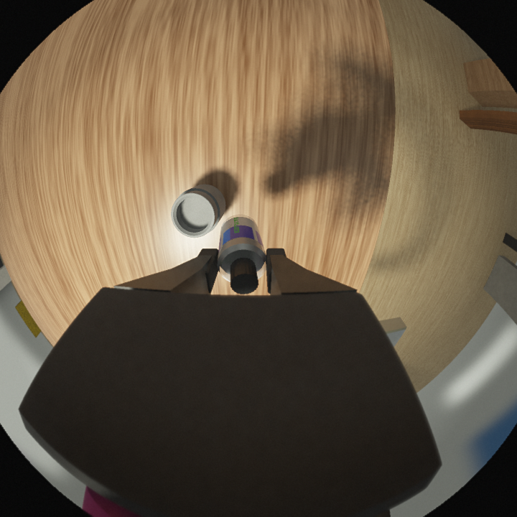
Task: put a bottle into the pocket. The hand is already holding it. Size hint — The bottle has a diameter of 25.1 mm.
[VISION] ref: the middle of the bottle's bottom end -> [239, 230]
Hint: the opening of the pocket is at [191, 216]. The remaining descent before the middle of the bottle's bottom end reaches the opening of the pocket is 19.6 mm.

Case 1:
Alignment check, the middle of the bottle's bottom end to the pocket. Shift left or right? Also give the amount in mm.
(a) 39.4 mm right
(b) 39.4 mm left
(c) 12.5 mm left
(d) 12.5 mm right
b
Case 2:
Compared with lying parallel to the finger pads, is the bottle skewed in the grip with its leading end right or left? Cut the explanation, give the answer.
Left
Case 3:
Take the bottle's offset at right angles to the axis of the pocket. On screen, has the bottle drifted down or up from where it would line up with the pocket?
Down
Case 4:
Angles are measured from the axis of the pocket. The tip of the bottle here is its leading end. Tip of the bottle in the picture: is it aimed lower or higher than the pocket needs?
higher
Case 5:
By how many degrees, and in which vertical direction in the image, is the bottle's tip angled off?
6° up
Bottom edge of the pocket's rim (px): [194, 233]
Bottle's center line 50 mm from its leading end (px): [244, 280]
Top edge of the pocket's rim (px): [189, 198]
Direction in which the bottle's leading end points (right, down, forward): [-0.13, -0.57, 0.81]
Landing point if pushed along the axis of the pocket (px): [241, 221]
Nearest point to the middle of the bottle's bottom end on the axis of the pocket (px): [182, 224]
